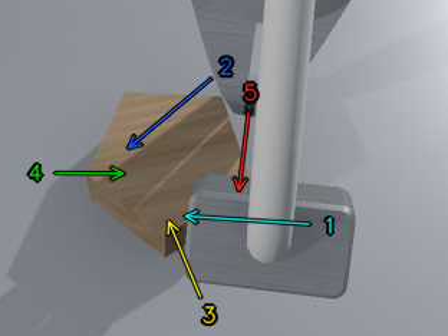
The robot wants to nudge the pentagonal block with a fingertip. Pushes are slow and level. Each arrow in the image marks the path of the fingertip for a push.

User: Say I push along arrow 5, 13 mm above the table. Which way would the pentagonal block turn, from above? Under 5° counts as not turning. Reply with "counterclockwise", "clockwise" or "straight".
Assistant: clockwise
